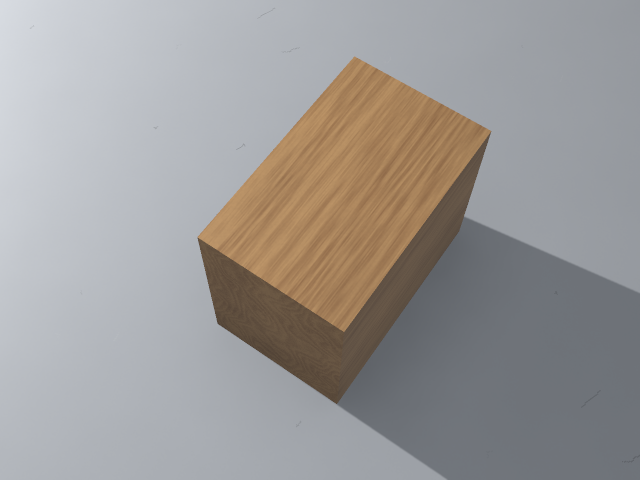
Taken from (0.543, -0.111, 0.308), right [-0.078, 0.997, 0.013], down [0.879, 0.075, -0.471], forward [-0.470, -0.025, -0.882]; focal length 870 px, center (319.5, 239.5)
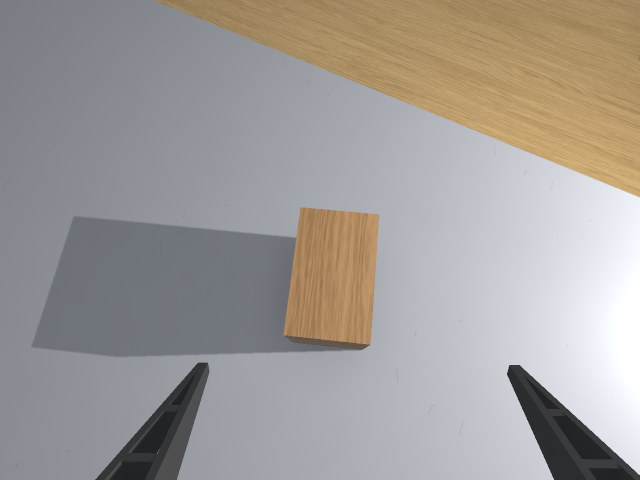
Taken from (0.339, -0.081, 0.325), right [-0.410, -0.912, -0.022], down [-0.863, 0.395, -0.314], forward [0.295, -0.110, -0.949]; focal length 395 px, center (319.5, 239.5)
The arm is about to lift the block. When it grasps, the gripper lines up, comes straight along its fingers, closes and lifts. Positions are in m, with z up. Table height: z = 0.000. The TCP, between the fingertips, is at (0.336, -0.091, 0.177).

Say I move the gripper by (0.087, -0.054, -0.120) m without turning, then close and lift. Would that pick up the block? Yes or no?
Yes
